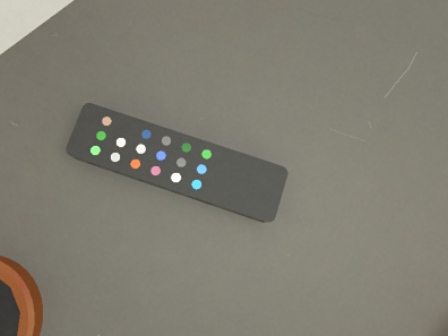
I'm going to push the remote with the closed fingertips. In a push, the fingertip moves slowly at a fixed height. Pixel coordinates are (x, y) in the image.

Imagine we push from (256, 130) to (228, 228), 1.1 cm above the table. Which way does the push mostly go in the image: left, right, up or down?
down

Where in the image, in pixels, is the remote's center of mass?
(176, 162)

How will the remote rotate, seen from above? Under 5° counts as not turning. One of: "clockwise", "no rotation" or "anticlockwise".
clockwise
